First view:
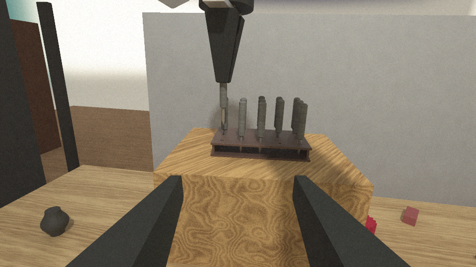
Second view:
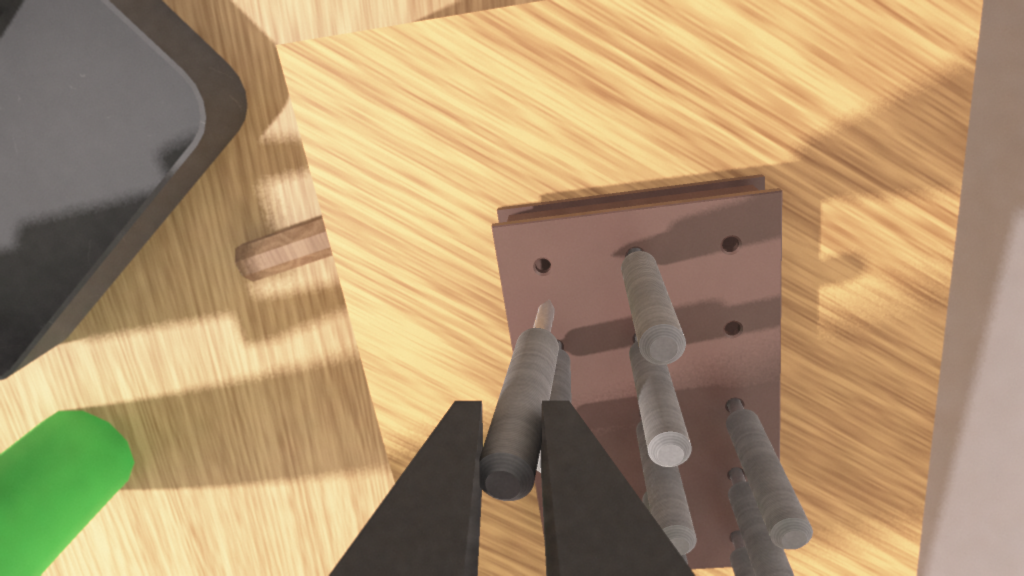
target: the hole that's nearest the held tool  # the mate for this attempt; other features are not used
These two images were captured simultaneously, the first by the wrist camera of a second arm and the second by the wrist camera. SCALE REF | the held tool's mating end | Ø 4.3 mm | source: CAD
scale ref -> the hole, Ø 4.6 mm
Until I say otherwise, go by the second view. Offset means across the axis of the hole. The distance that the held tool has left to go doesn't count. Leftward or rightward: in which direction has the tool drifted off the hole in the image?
Rightward

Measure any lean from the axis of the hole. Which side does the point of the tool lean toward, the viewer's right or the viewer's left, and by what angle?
The viewer's right, 4.6°

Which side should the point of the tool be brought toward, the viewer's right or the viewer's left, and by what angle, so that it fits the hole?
The viewer's left, 4.6°

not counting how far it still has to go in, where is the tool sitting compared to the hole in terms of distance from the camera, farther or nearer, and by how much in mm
farther, 1 mm

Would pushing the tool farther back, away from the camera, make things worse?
Yes
